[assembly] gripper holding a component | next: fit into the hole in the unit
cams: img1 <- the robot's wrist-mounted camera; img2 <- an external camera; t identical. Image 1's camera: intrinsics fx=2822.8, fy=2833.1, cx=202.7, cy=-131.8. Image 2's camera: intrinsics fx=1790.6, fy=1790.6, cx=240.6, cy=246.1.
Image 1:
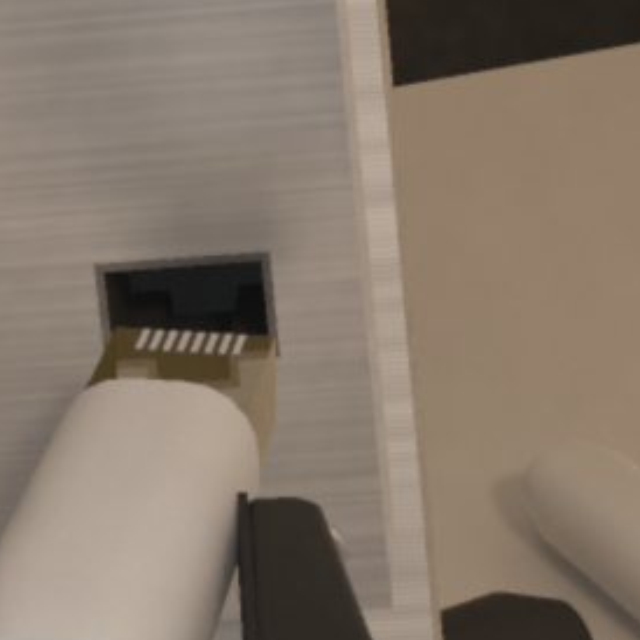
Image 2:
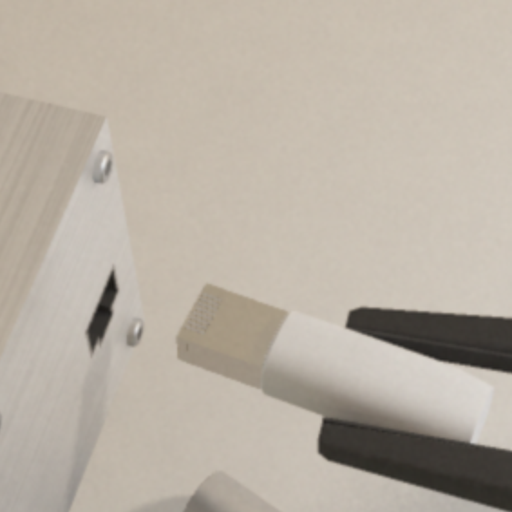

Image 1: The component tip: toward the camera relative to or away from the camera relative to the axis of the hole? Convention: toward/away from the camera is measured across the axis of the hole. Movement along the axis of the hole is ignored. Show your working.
Image 1: tip at (196, 373), hole at (187, 310)
Image 2: tip at (191, 320), hole at (102, 310)
Let g be the gap along the axis, d the offset away from image 1's camera, and s the offset to the right in image 1
s ≈ 1.5 mm
In image 1 it looks 4.2 mm out along the axis: 0.36 g + 0.93 d - 0.01 s = 4.2
In image 2 it looks 14.4 mm out along the axis: 0.96 g + 0.19 d + 0.18 s = 14.4
Solving: g = 15.0 mm, d = -1.3 mm
So: toward
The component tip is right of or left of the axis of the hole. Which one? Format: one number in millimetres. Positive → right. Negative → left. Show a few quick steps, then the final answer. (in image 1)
Tip at (196, 373), hole at (187, 310)
Gap along the axis ≈ 14.9 mm
Pushed straight in, it lands at (209, 299)
Its miss has a component of 19.7 px right
Scale that way ≈ 12.91 px/mm
Offset = 19.7 / 12.91 = 1.5 mm
So: 1.5
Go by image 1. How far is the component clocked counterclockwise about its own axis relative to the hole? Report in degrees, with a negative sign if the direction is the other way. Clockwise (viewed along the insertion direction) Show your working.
Across its tip, its midline runs from (117, 368) to (275, 378)
Matched to the hole, that would run from (118, 375) to (275, 370)
So it's rolled about 5° clockwise
So: -5
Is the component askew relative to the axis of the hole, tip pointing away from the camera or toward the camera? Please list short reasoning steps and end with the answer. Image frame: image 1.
Tip at (196, 373)
30 mm back along its center line: (115, 565)
If it were straight, that would be at (164, 558)
The difference has a component of 16.9 px away from the camera
At about 14.96 px/mm, that's 16.9 / 14.96 = 1.1 mm
Its rear end leans asin(1.1 / 30) = 2° that way, so its tip points toward the camera
So: toward
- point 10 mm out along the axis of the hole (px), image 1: (177, 359)
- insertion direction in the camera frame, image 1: [0.06, -0.21, 0.98]
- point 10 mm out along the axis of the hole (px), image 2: (159, 325)
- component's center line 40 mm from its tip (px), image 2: (422, 403)
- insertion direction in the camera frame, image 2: [-0.95, -0.23, 0.20]
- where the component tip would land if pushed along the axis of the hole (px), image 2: (105, 299)
